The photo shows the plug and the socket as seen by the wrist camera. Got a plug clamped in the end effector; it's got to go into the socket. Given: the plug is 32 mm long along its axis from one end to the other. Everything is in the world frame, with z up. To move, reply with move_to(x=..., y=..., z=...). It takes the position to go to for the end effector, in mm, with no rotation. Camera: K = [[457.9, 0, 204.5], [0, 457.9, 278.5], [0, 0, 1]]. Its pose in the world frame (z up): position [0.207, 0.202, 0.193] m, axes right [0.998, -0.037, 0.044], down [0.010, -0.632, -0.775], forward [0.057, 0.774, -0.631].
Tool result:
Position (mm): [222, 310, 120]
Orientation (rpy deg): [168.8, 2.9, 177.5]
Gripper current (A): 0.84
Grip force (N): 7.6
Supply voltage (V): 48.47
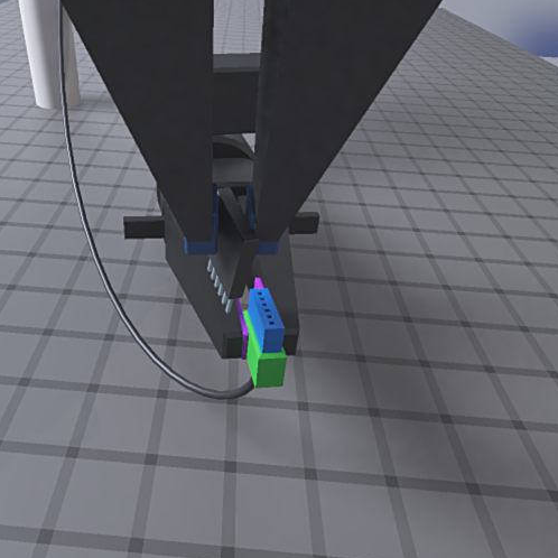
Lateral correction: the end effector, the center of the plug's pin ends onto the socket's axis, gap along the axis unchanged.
move_to(x=238, y=311, z=120)
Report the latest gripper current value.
0.84 A
